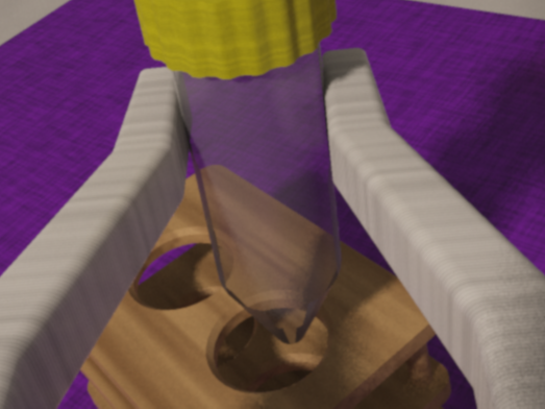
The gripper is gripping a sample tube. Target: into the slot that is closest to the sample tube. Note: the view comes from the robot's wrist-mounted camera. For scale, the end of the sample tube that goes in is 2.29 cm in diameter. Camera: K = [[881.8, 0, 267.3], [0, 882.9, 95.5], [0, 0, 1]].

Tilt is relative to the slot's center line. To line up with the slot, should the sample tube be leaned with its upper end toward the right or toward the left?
Its upper end should be leaned toward the left.
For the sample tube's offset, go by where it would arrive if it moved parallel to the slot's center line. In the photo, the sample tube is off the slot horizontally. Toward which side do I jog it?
The left side
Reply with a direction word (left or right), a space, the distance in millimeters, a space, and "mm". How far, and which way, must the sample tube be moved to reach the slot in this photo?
left 4.6 mm
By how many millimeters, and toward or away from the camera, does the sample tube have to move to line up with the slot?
5.2 mm away from the camera.
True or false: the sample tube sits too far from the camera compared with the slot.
False
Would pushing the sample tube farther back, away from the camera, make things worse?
No
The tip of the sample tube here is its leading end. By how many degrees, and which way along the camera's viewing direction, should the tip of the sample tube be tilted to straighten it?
5.5° toward the camera
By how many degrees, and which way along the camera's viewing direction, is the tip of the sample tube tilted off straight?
5.5° away from the camera
